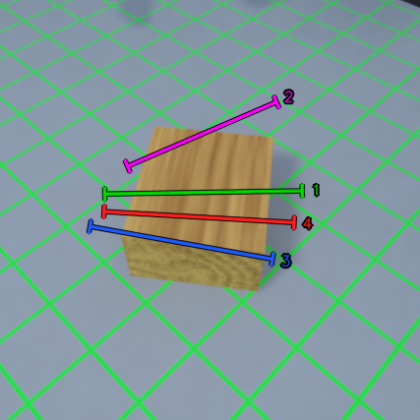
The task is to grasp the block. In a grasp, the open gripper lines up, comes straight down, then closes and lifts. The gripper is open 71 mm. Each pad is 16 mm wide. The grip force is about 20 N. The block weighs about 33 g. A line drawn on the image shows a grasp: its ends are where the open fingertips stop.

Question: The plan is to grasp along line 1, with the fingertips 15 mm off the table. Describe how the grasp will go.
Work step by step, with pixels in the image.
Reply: Open fingertips: (104, 194) and (302, 190)
Way in: clear.
The fingers overlap it by 9 mm from their tips.
Width at the pads: 47 mm
Once gripped, the pads press on it about 10° from head-on.
Weight: about 33 g
Center of mass: (203, 204), 3 mm horizontally from the middle of where it's gripped
The pads can hold that.
Answer: It's held firmly, and lifts cleanly.
